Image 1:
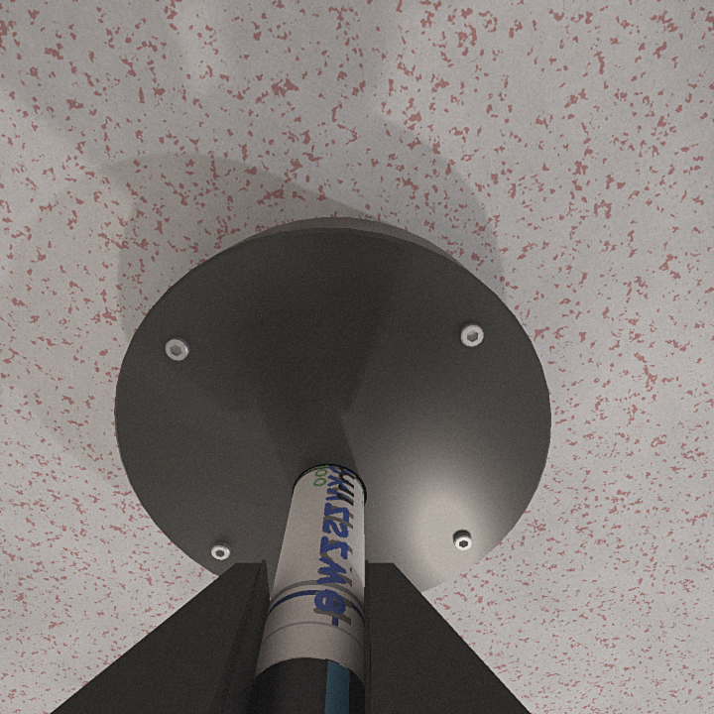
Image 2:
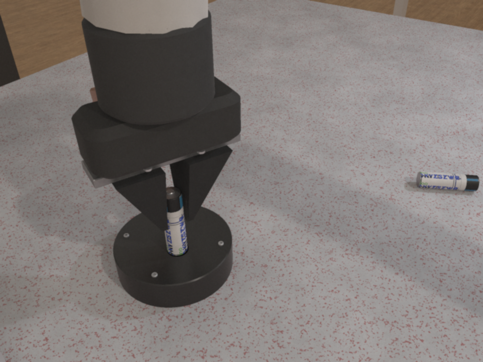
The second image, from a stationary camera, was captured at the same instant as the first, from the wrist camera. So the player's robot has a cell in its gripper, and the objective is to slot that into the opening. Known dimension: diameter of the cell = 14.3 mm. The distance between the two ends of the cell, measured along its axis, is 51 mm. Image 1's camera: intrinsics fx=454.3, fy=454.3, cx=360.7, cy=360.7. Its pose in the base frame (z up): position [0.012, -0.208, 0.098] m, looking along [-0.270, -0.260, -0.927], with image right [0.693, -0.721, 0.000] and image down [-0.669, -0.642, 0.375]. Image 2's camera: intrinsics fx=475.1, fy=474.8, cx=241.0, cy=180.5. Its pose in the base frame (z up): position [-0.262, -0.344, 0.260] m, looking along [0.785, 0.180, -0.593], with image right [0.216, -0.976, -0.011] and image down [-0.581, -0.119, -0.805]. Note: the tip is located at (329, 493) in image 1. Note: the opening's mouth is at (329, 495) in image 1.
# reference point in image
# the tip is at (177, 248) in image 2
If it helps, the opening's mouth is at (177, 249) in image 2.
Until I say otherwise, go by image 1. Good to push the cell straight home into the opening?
Yes. It's lined up and straight, so slide it straight in.
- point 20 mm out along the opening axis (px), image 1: (321, 573)
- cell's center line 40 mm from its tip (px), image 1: (307, 703)
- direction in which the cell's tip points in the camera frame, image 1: [0.00, -0.37, 0.93]
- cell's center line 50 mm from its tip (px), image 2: (170, 192)
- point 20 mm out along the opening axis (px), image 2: (175, 228)
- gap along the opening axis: 0.2 mm
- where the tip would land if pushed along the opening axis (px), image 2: (177, 248)
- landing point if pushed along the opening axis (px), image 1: (329, 493)
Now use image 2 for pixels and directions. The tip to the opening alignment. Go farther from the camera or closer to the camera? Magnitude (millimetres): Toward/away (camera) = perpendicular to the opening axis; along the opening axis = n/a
closer, 0.4 mm
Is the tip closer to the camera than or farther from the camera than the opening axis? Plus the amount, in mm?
farther, 0.4 mm
